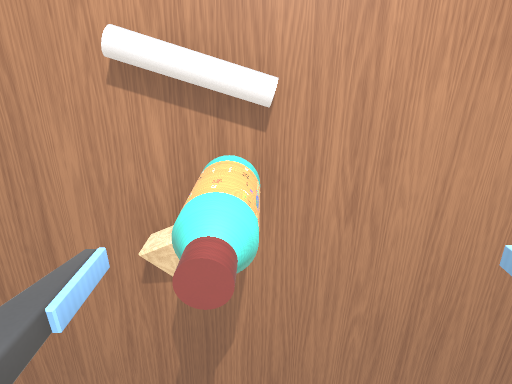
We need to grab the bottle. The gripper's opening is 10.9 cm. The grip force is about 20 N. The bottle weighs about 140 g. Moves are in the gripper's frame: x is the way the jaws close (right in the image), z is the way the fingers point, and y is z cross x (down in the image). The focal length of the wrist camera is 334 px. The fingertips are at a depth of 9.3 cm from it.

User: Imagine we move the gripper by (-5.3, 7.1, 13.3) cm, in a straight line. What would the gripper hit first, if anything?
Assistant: The bottle

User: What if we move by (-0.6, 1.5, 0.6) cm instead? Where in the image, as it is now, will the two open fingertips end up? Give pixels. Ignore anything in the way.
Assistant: (108, 286) and (457, 285)

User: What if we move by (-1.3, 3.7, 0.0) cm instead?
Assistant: (91, 354) and (431, 355)

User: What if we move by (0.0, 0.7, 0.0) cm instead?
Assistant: (112, 277) and (495, 275)

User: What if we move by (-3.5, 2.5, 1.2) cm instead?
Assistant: (38, 300) and (353, 299)
